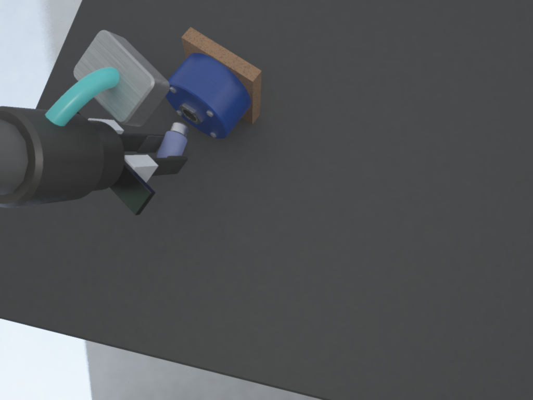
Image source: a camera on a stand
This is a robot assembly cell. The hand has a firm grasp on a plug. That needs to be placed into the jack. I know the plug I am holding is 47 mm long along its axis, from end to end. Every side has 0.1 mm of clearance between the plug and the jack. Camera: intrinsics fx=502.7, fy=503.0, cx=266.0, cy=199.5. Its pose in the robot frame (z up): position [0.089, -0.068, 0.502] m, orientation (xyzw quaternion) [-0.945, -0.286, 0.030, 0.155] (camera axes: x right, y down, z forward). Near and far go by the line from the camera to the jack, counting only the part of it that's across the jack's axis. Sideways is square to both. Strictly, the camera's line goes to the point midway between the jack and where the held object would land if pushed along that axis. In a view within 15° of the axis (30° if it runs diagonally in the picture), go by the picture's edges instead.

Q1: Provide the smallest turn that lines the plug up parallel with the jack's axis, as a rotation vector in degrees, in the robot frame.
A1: [1, 0, -17]
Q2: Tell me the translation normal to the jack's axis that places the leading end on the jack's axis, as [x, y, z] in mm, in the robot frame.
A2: [0.1, 0.0, 0.0]
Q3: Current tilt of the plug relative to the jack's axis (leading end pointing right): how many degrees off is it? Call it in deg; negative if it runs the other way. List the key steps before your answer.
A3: Leading end at x=181, y=124
30 mm back along its center line: x=171, y=150
If it were straight, that would be at x=163, y=147
The difference has a component of 8.4 px right
At about 1.04 px/mm, that's 8.4 / 1.04 = 8.1 mm
Its rear end leans asin(8.1 / 30) = 16° that way, so its leading end points left
Final answer: -16
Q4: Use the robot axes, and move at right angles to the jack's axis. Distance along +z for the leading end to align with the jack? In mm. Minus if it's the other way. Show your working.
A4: Move right ≈ 0.1 mm, along [0.93, -0.02, -0.38]
Move farther from the camera ≈ -0.1 mm, along [-0.38, 0.01, -0.93]
z: 0.1 × -0.38 + -0.1 × -0.93 = 0.1 mm
Final answer: 0.1
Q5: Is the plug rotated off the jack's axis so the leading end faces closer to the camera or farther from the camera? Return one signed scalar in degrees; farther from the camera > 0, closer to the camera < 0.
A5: 7
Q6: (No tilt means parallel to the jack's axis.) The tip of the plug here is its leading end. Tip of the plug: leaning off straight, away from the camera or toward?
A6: Away
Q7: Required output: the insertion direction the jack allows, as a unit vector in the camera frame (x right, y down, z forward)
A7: [0.56, -0.78, 0.27]
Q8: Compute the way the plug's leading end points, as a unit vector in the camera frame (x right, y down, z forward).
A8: [0.29, -0.90, 0.32]
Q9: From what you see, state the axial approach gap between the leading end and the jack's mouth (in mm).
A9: 13.3
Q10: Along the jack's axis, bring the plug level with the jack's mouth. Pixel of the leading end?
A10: x=189, y=115
